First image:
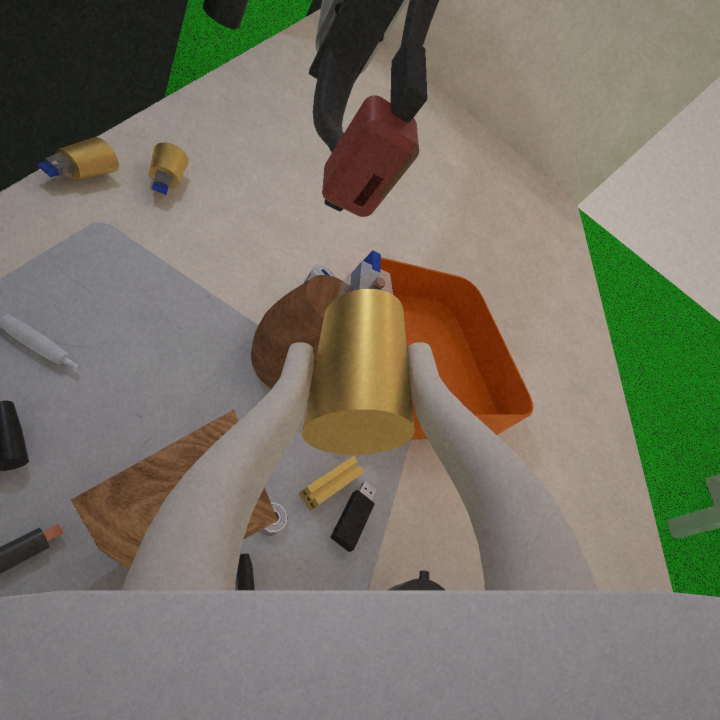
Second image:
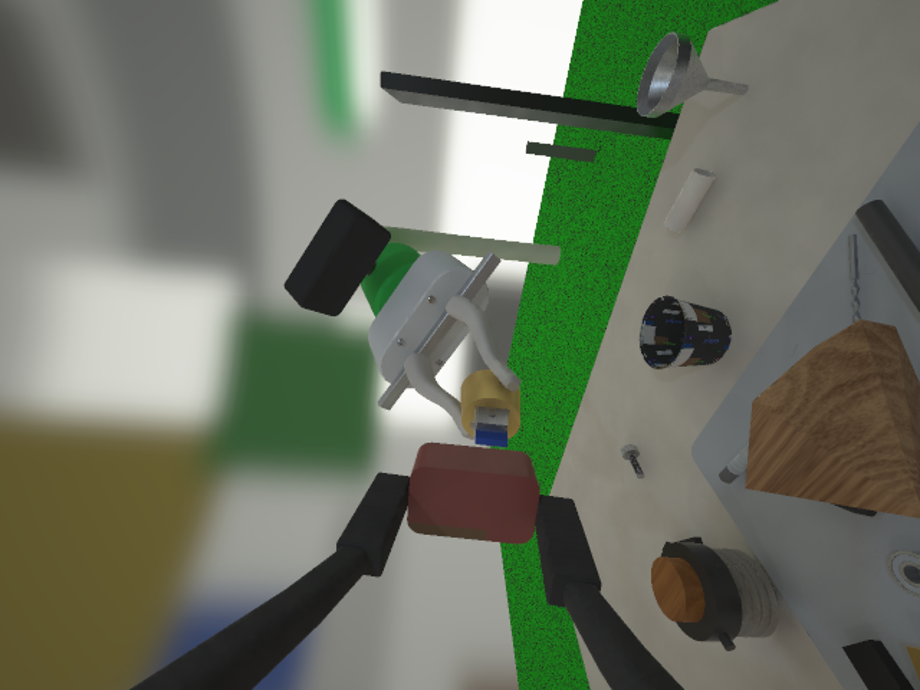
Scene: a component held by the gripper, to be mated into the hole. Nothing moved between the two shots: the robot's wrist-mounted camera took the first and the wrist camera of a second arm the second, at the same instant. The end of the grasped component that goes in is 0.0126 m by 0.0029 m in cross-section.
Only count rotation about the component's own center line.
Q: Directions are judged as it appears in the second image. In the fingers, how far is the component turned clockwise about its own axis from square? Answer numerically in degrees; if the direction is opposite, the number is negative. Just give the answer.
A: -31.8
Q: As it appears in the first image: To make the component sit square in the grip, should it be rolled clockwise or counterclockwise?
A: Counterclockwise
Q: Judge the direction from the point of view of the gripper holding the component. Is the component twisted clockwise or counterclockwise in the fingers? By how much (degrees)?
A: Clockwise, 31.8 degrees
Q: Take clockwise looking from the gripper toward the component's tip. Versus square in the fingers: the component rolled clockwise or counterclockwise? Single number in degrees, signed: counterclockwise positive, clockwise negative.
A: -31.8
